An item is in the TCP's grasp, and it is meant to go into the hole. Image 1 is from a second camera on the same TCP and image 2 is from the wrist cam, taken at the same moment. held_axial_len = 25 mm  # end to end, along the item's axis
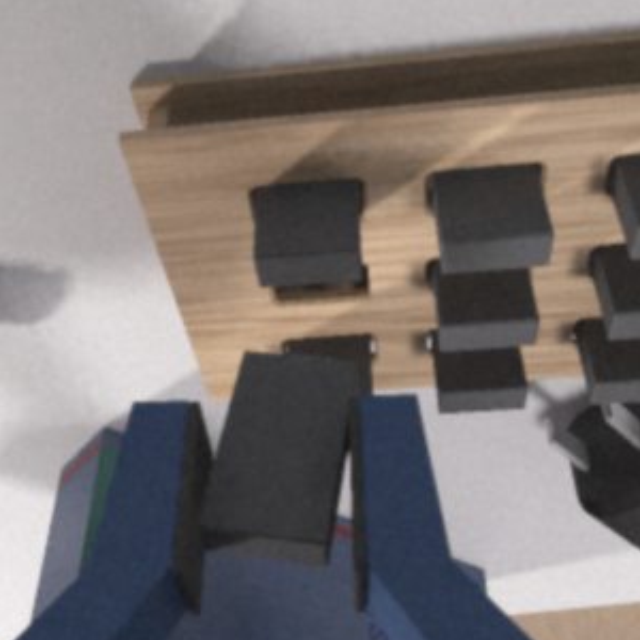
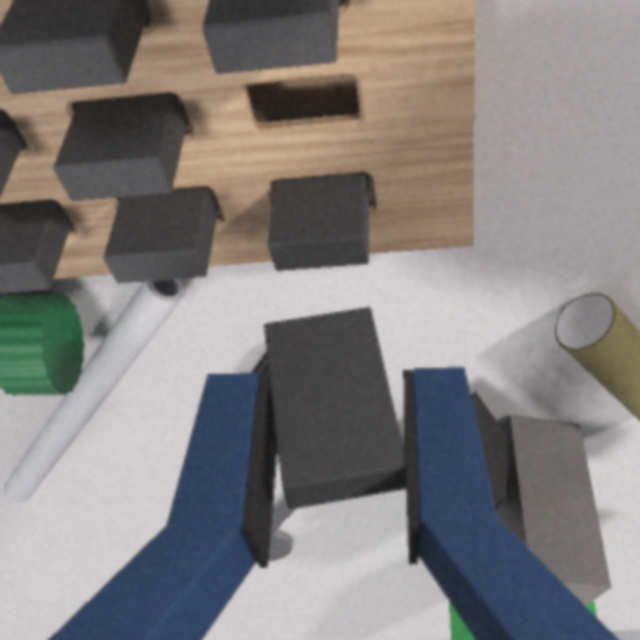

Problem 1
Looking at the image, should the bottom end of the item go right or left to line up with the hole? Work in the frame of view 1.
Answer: Right
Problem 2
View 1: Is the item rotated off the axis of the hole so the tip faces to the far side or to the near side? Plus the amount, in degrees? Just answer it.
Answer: Near side, 1 degree
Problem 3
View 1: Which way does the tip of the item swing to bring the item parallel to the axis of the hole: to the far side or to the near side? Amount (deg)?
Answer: Far side, 1 degree
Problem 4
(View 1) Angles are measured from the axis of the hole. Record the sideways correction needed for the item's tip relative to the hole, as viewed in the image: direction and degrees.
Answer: Left, 10°
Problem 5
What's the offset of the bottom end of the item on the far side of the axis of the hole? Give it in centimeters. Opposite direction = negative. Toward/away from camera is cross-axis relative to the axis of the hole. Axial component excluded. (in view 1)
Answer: -1.5
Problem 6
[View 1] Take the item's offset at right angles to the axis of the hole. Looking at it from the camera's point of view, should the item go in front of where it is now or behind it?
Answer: behind
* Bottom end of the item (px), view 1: [302, 369]
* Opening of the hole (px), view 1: [320, 285]
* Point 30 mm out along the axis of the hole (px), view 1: [321, 438]
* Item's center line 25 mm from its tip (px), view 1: [263, 544]
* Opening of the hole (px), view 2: [303, 105]
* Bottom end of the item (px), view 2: [319, 327]
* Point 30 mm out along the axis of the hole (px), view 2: [290, 253]
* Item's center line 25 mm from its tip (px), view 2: [346, 485]
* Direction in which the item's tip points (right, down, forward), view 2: [-0.17, -0.79, 0.59]
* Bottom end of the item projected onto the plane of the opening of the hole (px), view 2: [326, 187]
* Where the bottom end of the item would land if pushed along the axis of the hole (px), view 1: [303, 215]
